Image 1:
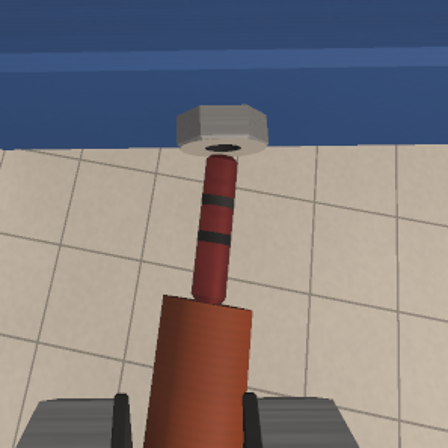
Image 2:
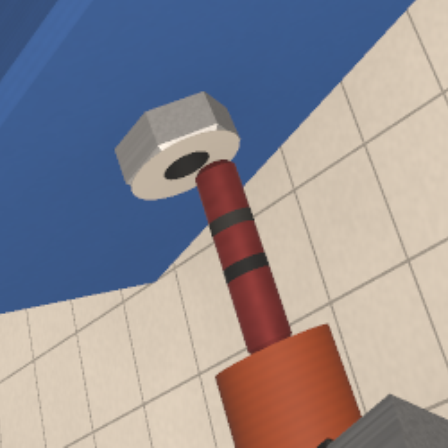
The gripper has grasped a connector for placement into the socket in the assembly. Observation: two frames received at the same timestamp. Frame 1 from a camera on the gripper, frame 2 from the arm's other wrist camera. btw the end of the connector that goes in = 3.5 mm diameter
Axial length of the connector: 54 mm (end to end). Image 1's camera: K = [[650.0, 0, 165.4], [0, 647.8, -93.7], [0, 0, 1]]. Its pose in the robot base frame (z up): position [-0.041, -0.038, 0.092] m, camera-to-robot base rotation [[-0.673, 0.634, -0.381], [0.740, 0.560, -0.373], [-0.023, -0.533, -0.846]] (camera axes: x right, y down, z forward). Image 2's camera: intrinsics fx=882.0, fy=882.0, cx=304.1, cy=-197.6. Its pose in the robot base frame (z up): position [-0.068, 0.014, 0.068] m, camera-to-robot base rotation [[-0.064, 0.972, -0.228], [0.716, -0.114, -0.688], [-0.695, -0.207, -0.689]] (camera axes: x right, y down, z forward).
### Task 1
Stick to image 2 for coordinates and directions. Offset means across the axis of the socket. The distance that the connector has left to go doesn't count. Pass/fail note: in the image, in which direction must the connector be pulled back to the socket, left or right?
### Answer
Left
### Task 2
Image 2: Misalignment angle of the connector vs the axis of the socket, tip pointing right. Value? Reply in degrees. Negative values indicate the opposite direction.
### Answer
5
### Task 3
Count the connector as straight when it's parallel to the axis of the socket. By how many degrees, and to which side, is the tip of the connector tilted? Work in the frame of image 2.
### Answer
5° to the right
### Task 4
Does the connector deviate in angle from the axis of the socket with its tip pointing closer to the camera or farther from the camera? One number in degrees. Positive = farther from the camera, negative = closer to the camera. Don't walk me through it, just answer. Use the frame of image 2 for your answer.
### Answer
-8
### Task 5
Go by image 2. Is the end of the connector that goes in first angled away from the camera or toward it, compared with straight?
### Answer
toward
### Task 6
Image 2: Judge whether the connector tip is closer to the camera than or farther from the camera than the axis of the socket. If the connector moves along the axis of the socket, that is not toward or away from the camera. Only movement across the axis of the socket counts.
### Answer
farther
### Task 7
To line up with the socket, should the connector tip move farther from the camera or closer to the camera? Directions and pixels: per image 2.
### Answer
closer
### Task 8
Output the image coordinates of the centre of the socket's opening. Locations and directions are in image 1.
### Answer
[222, 147]
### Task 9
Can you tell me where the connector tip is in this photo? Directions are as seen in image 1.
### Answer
[222, 156]
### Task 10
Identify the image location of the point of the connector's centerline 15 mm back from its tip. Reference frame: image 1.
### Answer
[206, 314]
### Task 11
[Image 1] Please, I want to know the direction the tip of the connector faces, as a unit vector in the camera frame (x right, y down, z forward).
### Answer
[0.15, -0.86, 0.49]
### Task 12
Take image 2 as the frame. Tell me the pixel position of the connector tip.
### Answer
[213, 166]
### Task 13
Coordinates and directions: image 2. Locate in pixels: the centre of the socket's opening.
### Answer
[186, 165]
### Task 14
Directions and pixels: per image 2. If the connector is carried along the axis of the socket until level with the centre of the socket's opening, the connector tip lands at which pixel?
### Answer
[211, 162]
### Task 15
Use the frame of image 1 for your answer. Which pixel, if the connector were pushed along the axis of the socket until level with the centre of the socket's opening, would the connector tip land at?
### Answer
[222, 153]
